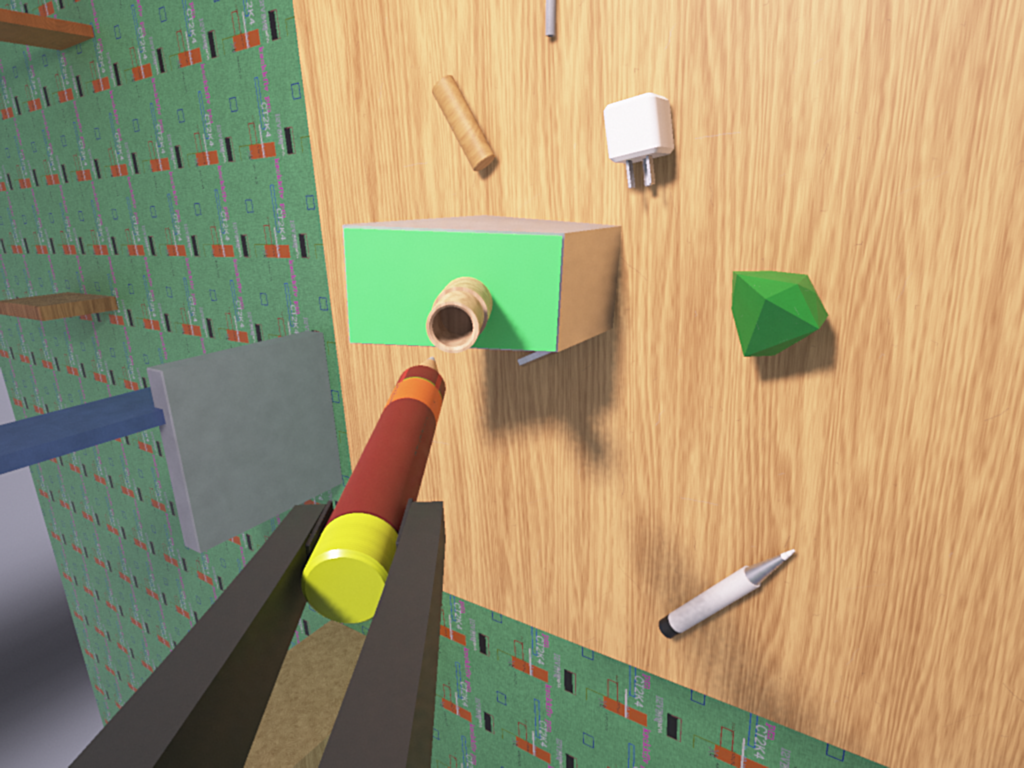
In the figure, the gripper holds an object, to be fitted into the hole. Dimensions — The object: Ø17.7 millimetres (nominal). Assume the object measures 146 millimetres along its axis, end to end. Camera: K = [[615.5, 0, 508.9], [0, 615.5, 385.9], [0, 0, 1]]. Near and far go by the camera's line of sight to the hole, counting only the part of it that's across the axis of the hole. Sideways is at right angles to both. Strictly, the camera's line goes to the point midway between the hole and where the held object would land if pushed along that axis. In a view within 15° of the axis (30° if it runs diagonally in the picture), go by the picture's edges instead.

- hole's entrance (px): (452, 327)
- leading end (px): (432, 358)
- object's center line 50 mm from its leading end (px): (415, 403)
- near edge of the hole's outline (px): (462, 310)
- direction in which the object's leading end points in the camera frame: [0.00, -0.35, 0.94]
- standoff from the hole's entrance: 43.7 mm
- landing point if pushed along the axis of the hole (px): (447, 332)
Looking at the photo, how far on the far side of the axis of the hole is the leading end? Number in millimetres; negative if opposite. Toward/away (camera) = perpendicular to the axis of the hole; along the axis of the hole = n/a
3.4
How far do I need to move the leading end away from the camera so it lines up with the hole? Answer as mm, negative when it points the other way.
-3.4
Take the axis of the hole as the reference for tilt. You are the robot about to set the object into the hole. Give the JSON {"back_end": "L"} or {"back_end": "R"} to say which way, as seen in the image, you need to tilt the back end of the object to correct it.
{"back_end": "L"}
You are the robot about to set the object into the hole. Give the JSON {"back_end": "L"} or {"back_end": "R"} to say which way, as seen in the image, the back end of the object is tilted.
{"back_end": "R"}
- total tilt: 3°
